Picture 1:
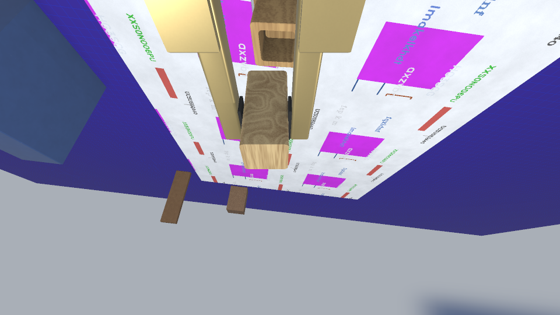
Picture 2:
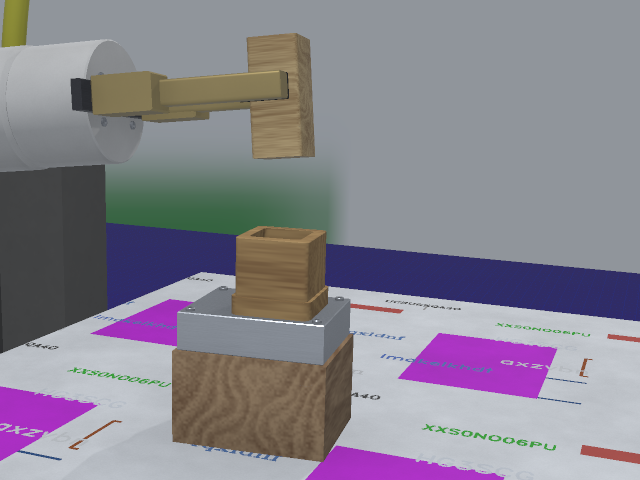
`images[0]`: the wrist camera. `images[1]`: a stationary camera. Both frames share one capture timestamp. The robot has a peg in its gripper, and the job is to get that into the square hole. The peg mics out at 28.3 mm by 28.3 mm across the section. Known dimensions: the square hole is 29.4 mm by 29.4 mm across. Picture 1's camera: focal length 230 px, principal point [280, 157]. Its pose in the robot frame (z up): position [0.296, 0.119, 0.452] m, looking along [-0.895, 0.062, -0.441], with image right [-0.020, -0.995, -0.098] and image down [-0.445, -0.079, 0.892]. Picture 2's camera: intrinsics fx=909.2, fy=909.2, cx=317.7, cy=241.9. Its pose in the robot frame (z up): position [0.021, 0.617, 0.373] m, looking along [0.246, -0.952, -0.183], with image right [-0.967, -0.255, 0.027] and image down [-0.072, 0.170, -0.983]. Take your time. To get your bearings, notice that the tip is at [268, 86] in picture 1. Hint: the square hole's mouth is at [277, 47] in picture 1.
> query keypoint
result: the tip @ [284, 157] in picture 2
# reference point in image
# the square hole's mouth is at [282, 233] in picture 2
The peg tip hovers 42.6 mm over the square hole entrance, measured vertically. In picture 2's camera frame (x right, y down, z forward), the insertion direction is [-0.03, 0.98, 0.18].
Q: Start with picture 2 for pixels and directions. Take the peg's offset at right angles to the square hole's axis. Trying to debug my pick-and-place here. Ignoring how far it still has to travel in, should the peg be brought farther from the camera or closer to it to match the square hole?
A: Farther
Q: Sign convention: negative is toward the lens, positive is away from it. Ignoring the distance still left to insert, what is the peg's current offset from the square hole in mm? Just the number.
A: -2.7
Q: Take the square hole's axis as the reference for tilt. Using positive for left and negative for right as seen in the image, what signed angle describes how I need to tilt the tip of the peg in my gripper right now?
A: 4°
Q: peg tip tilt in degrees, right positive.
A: 4
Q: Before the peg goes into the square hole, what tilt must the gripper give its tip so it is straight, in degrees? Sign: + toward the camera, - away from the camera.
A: -7°
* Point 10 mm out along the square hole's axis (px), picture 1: [275, 55]
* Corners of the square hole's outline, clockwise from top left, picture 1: [257, 30], [295, 31], [294, 62], [261, 60]
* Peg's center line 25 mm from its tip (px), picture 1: [267, 110]
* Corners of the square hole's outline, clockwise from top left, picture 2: [248, 236], [265, 227], [314, 231], [300, 240]
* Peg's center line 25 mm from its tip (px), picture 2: [282, 111]
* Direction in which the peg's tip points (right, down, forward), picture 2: [0.05, 1.00, 0.06]
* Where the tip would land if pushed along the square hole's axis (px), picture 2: [282, 234]
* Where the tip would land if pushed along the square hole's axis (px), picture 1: [274, 48]
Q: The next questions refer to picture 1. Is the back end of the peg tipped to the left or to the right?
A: right
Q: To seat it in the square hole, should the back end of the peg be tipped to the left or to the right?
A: left
